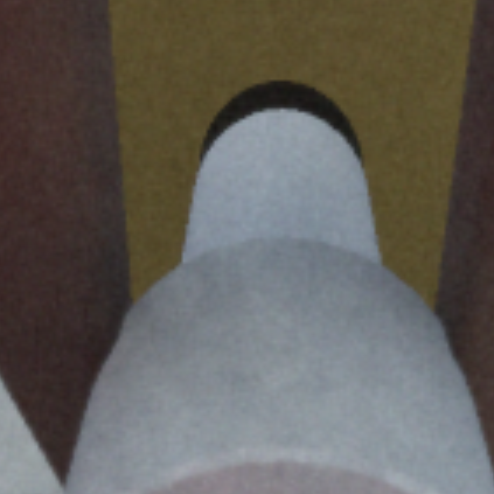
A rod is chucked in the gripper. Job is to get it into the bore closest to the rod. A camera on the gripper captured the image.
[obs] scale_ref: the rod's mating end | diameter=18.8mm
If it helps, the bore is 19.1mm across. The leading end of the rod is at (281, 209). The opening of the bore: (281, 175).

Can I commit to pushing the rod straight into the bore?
Yes. It's lined up and straight, so guide it straight in.
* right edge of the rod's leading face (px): (368, 208)
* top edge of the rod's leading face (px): (280, 109)
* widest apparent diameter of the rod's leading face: 192 px
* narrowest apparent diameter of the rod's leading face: 174 px
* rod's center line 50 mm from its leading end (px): (281, 368)

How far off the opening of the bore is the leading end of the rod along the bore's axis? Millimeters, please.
Unclear from nearly end-on: about 10 to 30 mm. A look from the side would help.
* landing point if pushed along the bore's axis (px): (281, 174)
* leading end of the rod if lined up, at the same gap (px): (281, 210)
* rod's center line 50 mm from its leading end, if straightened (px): (281, 368)
